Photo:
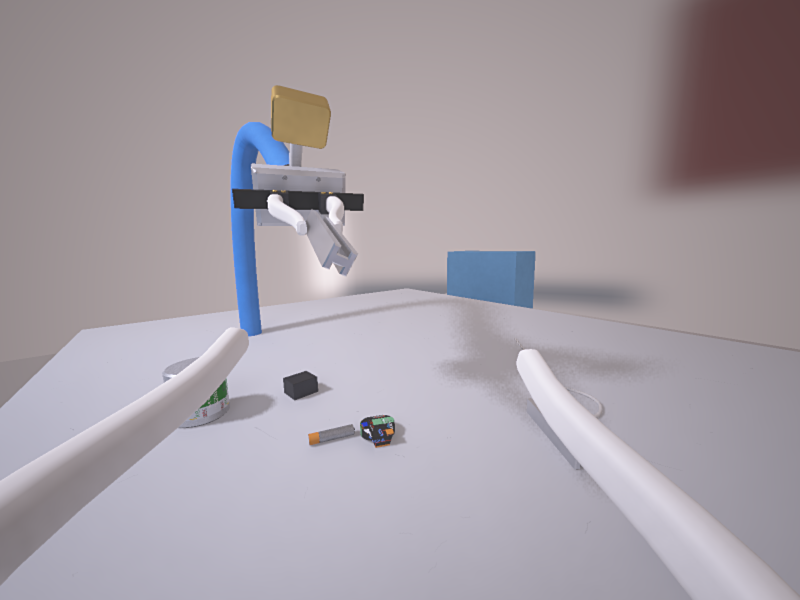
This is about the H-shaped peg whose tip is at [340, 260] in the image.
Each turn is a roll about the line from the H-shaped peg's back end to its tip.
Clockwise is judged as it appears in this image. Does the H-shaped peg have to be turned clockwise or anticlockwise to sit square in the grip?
anticlockwise
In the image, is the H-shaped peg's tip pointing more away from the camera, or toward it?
toward
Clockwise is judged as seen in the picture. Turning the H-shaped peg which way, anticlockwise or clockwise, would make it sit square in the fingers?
anticlockwise
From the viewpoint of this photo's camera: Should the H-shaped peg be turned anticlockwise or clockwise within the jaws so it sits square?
anticlockwise
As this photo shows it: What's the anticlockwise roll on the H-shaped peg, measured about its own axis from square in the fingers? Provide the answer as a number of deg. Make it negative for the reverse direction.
-26.5
